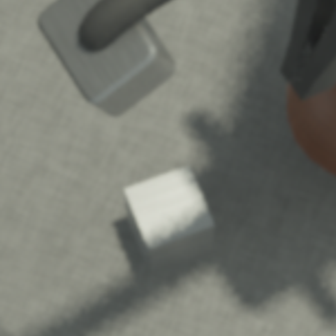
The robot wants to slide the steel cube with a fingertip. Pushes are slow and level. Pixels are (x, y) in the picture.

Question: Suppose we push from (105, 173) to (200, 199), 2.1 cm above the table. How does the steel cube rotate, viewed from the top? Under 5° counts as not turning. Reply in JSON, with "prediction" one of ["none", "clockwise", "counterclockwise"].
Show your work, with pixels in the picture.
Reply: In the picture, it goes mostly right.
The center of mass is at (169, 220).
The push's line passes above the center of mass.
Pushing right, above the center of mass, turns it clockwise.
Answer: {"prediction": "clockwise"}
